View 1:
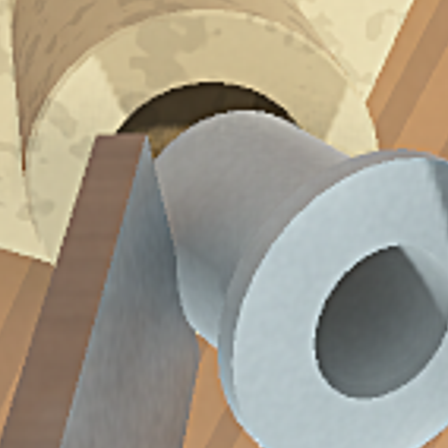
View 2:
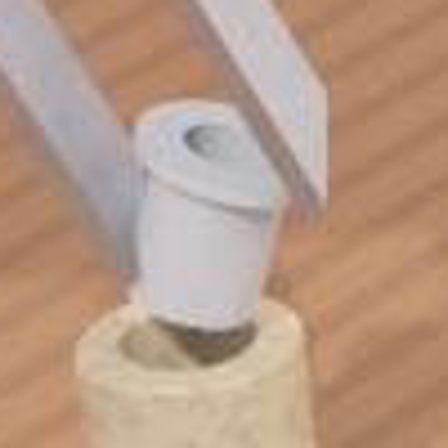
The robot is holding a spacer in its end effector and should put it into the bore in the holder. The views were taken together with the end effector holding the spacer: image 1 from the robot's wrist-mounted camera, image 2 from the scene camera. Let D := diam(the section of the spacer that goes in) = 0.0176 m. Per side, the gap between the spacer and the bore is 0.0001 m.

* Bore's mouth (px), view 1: (210, 184)
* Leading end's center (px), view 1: (233, 217)
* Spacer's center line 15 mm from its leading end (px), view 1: (335, 288)
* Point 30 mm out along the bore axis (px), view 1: (279, 365)
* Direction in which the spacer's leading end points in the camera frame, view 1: [-0.62, -0.40, 0.67]
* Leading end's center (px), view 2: (189, 292)
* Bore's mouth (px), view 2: (188, 339)
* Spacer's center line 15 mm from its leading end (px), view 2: (216, 191)
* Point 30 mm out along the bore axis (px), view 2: (163, 125)
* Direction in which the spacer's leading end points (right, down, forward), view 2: [-0.22, 0.87, 0.43]
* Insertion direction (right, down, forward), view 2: [0.12, 0.91, 0.39]
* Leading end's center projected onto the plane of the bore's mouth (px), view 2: (194, 339)
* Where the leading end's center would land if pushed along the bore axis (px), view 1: (220, 184)
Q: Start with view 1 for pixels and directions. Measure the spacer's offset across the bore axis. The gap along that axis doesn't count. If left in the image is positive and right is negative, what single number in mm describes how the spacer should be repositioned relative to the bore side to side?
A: +1 mm
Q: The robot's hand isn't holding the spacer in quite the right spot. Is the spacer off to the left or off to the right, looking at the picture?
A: It's off to the right.
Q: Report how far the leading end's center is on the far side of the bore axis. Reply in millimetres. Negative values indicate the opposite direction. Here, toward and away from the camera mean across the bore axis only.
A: 0
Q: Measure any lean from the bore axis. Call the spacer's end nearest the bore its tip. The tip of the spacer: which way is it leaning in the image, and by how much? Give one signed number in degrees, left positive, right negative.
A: 19.1°
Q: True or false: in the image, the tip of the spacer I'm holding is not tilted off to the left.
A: False
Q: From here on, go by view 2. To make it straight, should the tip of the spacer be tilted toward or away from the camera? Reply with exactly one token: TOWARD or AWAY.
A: TOWARD
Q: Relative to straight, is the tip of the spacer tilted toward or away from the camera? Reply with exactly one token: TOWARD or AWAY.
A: AWAY
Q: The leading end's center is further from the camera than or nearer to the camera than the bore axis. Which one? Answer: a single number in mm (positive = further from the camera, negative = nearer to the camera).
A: 0
